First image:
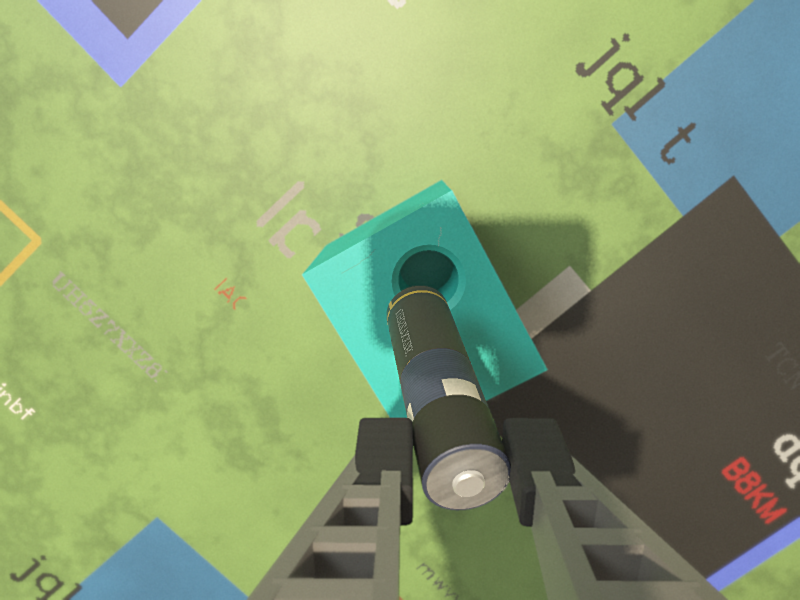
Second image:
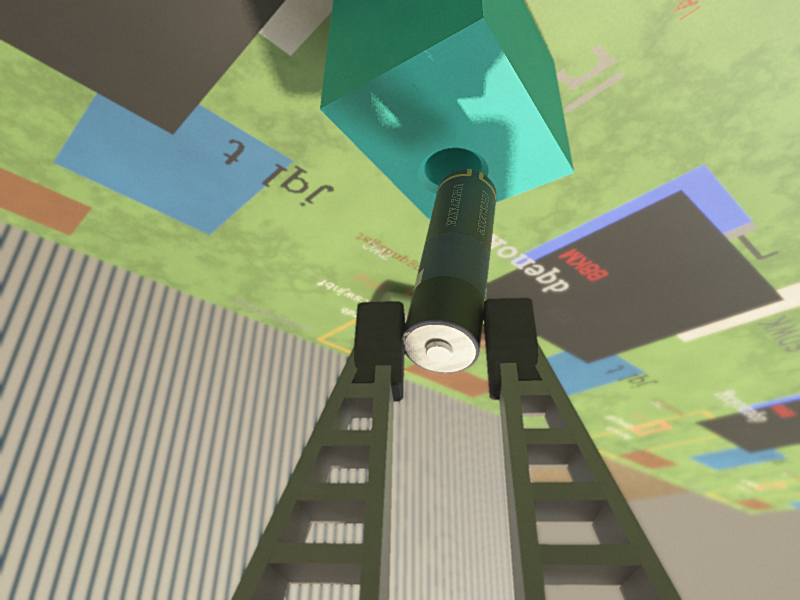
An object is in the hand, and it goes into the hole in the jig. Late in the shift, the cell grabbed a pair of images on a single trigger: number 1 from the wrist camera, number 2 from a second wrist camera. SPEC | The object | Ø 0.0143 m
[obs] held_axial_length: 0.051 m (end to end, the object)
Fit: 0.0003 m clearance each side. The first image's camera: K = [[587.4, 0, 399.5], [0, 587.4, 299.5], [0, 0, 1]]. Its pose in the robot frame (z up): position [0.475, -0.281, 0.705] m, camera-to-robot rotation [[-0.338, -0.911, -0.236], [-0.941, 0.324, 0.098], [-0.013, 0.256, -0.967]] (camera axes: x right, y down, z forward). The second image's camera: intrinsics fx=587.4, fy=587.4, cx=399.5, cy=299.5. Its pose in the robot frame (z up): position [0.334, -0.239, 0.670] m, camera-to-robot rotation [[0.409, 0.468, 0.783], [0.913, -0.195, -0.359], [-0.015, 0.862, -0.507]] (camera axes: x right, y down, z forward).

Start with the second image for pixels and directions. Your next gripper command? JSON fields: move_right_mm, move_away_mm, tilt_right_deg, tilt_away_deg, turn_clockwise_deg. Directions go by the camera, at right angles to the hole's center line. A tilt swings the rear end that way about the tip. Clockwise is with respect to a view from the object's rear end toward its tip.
{"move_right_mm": -3.1, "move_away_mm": 4.5, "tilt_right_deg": 8, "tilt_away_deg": 16, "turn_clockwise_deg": 0}
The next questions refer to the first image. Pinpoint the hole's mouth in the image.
[428, 281]
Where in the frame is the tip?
[417, 312]
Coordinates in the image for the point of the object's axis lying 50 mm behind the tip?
[467, 480]
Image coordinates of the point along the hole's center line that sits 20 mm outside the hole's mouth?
[432, 302]
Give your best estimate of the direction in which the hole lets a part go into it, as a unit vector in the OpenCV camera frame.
[0.01, -0.26, 0.97]
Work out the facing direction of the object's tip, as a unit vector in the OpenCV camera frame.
[-0.13, -0.50, 0.85]
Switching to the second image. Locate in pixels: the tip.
[466, 194]
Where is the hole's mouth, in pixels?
[453, 173]
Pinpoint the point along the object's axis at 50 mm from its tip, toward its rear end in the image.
[439, 349]
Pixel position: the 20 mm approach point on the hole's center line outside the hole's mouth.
[455, 235]
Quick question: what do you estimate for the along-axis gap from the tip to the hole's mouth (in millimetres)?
11 mm
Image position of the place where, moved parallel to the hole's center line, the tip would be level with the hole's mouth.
[464, 159]
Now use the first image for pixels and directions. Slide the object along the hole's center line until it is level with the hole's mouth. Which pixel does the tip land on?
[416, 299]
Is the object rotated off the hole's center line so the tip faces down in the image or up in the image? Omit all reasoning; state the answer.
Up
